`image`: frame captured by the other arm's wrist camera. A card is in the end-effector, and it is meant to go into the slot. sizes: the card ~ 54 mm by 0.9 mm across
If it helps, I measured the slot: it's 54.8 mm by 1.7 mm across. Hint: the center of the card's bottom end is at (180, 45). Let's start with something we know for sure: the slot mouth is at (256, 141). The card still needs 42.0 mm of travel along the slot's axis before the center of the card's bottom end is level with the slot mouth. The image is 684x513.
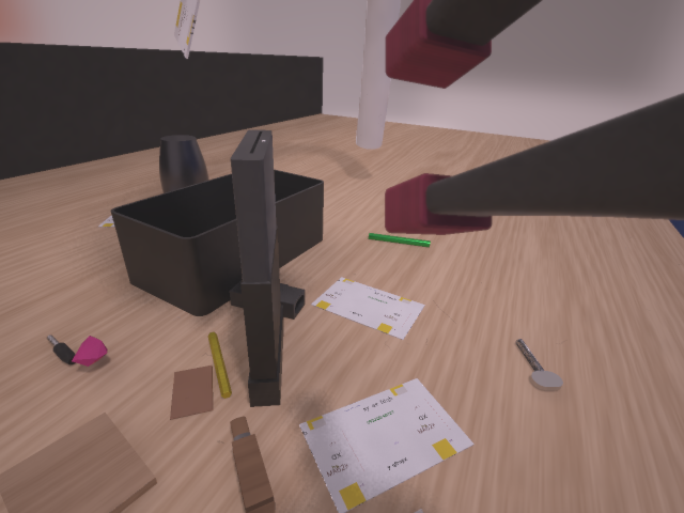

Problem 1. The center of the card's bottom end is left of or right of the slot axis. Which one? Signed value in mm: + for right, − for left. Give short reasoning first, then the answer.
Bottom at (180, 45), slot at (256, 141)
Gap along the axis ≈ 42.0 mm
Pushed straight in, it lands at (194, 146)
Its miss has a component of 62.6 px left
Scale that way ≈ 2.08 px/mm
Offset = 62.6 / 2.08 = 30.1 mm
Final answer: -30.1
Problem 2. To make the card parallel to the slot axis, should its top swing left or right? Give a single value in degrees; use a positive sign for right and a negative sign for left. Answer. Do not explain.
-20
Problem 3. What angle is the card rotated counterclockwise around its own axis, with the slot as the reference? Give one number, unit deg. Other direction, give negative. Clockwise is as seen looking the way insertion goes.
20
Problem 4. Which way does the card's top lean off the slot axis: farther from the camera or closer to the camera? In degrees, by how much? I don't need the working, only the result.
closer, 6 deg
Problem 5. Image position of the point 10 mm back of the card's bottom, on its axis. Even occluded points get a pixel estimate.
(185, 20)
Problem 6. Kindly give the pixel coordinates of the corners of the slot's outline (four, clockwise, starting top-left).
(259, 131), (262, 131), (253, 153), (249, 153)
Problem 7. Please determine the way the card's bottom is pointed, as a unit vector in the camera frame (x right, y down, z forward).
[-0.40, 0.81, 0.43]
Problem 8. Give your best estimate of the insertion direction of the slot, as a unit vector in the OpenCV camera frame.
[-0.05, 0.88, 0.47]
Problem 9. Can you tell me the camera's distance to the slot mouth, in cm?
20.8 cm
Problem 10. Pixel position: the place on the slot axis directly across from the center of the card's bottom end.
(250, 49)
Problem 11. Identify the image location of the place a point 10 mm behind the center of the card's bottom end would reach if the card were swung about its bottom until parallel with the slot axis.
(176, 17)
